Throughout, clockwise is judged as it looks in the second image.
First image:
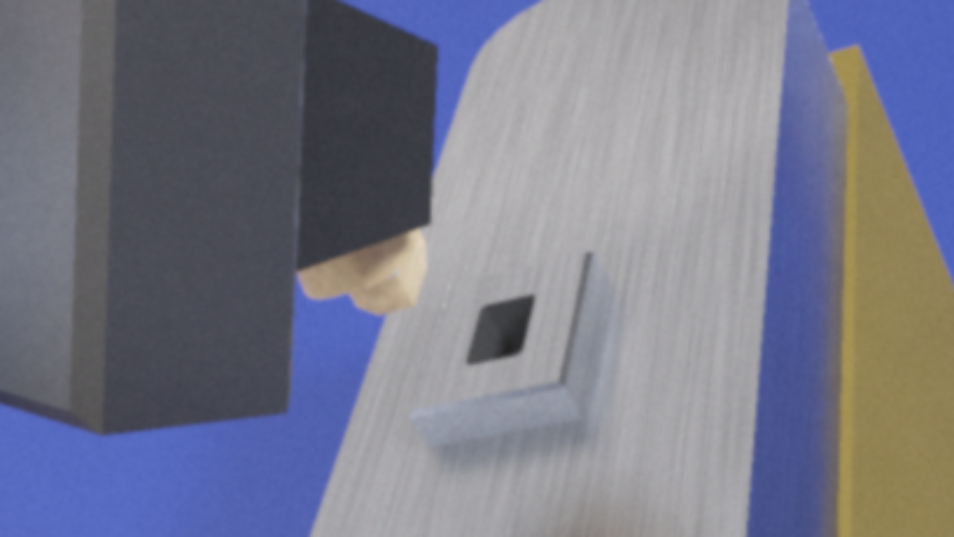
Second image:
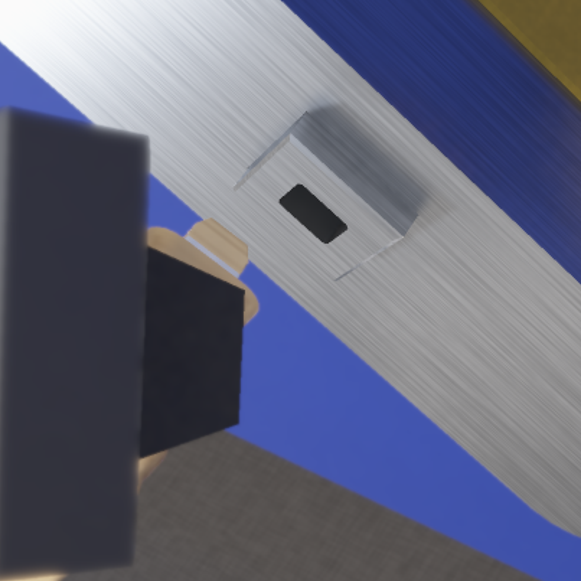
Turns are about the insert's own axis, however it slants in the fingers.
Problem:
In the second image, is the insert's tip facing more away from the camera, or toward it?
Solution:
Away

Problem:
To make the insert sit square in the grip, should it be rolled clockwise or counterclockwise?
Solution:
Clockwise
